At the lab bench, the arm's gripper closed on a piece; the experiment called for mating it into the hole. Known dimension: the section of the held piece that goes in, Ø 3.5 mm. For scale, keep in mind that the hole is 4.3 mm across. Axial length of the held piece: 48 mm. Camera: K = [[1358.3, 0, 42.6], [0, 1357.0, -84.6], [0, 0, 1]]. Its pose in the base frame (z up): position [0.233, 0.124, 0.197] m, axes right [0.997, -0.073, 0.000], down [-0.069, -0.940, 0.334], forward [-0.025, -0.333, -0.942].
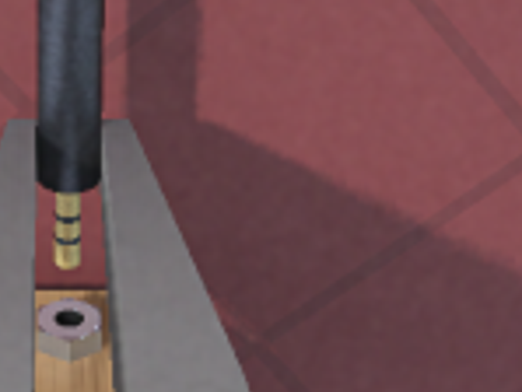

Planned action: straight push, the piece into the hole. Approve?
Yes. It's lined up and straight, so push it straight in.

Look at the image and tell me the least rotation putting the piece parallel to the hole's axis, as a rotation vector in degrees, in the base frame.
[0, 0, 0]

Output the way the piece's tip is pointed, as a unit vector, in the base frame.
[-0.08, -1.00, -0.01]

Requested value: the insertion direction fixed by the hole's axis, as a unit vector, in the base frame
[-0.07, -1.00, 0.00]

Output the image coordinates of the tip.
(67,264)

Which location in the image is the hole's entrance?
(69,318)

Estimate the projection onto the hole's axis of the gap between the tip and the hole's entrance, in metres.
0.009 m

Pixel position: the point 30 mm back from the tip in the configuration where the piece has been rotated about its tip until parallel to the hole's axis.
(69,70)

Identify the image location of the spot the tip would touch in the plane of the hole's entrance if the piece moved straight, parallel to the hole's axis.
(66,318)
